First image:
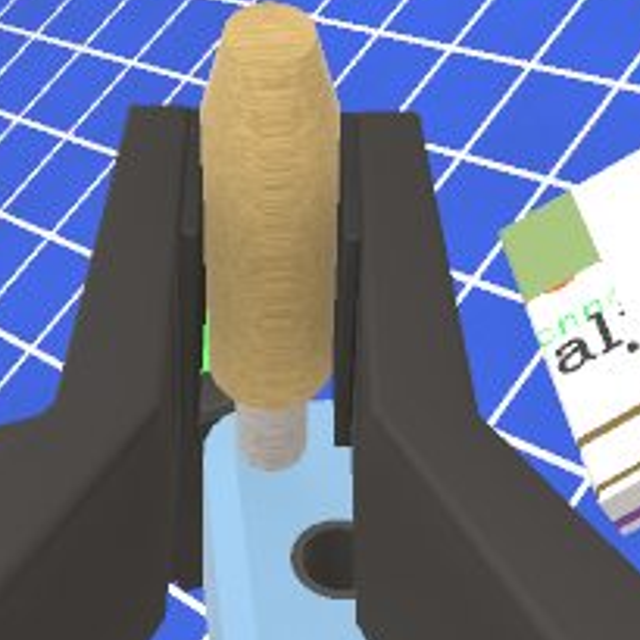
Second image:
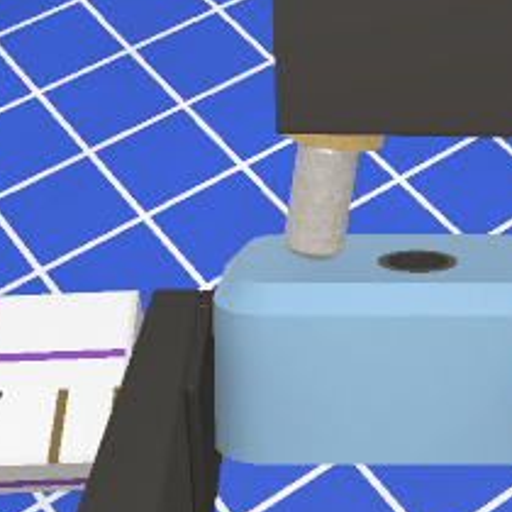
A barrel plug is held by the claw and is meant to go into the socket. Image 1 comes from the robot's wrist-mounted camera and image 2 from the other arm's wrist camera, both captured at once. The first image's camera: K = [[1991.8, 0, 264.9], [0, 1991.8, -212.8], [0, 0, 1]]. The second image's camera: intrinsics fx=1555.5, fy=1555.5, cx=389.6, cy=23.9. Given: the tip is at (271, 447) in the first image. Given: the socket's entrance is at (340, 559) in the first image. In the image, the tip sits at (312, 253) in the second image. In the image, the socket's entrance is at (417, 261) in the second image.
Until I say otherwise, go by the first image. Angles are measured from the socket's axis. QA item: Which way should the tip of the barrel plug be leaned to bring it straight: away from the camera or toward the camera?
The tip should be leaned 9° toward the camera.
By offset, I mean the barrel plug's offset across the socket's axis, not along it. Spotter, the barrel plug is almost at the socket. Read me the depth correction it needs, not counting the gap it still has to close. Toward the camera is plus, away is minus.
+8.9 mm
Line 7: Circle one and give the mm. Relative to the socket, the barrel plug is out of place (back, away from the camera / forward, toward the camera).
Back, away from the camera, 8.9 mm
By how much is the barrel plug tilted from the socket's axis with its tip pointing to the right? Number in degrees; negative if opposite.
1
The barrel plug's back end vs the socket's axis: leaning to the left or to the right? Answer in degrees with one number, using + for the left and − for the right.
1
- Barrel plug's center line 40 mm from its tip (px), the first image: (269, 78)
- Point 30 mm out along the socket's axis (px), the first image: (356, 241)
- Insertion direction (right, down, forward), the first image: [-0.02, 0.89, 0.45]
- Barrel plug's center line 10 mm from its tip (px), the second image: (328, 147)
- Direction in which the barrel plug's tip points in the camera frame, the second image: [-0.16, 0.97, 0.16]
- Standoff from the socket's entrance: 2.0 mm
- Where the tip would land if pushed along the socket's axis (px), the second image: (312, 274)
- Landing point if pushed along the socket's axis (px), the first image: (271, 466)
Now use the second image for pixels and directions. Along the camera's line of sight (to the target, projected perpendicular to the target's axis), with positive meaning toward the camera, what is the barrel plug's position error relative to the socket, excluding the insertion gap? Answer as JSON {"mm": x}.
{"mm": 4.0}
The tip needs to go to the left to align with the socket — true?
No
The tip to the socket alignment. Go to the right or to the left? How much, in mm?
Right, 9.7 mm
